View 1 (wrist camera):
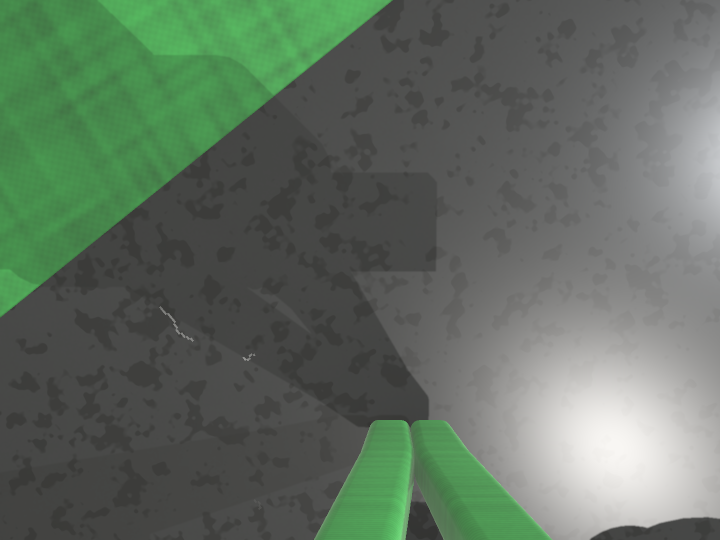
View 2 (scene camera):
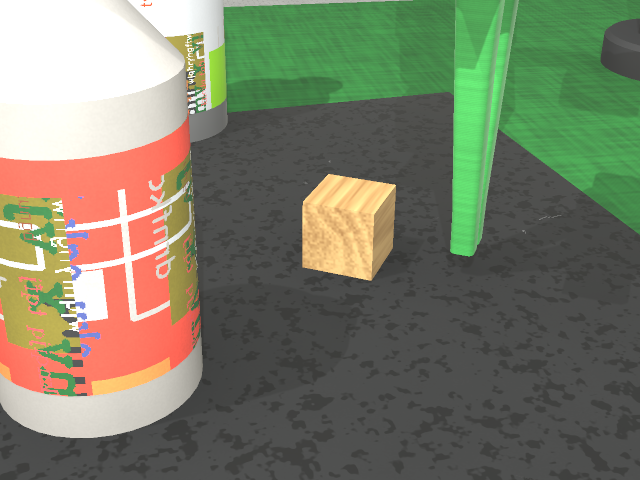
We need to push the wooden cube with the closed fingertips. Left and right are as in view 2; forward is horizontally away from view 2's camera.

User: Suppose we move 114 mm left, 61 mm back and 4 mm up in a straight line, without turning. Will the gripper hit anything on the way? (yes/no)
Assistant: yes
